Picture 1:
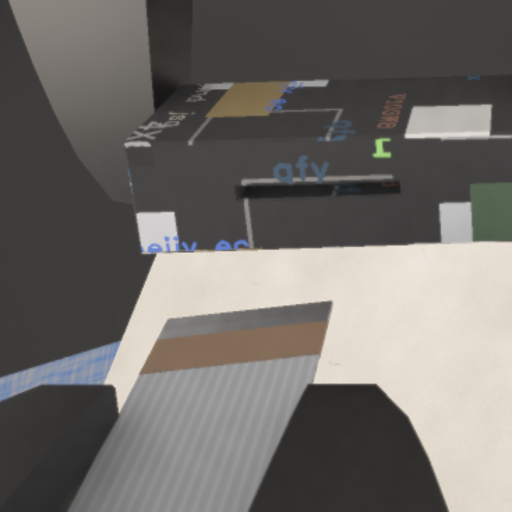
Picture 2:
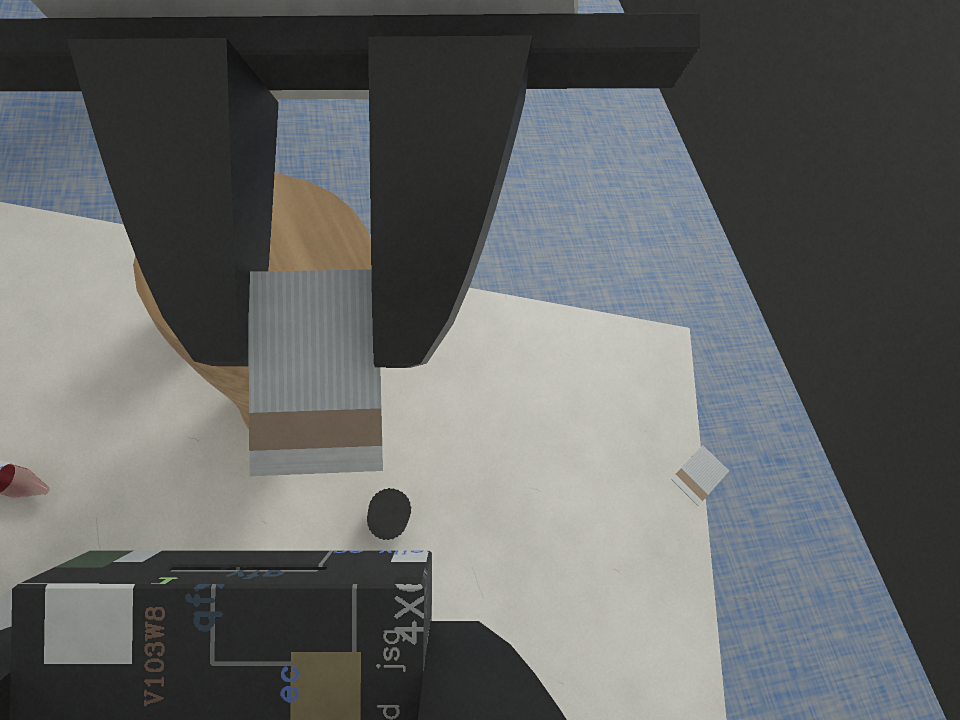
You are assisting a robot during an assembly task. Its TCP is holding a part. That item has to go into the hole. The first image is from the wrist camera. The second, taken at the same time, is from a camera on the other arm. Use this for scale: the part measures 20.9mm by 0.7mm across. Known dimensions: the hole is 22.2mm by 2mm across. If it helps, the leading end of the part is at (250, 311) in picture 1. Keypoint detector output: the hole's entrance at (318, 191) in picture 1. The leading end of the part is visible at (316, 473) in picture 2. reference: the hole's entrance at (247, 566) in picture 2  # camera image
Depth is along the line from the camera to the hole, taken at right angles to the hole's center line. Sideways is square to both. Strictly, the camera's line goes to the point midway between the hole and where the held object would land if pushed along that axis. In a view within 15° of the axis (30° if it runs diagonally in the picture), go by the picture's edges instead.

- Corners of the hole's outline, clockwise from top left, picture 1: (236, 187), (399, 181), (400, 194), (238, 200)
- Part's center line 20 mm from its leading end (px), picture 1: (204, 431)
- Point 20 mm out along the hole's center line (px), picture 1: (282, 272)
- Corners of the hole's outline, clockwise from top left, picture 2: (166, 569), (173, 564), (327, 564), (324, 569)
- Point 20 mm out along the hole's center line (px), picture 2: (249, 426)
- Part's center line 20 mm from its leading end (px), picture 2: (314, 348)
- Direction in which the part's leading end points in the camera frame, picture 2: [0.03, 1.00, -0.07]
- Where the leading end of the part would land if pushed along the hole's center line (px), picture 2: (316, 546)
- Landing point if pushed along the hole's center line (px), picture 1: (274, 262)
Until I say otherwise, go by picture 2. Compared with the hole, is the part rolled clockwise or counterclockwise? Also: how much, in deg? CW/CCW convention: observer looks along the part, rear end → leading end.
4 degrees counterclockwise
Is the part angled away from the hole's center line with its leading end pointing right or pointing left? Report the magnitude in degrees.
1 degree right
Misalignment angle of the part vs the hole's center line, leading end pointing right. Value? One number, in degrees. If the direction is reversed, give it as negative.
1
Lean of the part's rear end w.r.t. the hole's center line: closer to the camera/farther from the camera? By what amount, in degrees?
3 degrees farther
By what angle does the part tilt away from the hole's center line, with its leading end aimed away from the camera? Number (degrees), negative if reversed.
-3
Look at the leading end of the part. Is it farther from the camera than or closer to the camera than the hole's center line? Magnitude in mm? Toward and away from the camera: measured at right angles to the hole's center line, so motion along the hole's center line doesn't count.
8 mm farther
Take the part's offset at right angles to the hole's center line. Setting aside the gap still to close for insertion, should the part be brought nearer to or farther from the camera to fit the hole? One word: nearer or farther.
nearer
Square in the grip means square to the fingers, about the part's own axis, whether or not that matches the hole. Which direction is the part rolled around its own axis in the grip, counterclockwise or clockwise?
Counterclockwise
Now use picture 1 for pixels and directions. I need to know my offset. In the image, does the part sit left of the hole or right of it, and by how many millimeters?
Left of it, 1 mm
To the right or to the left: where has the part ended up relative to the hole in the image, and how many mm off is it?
To the left, 1 mm
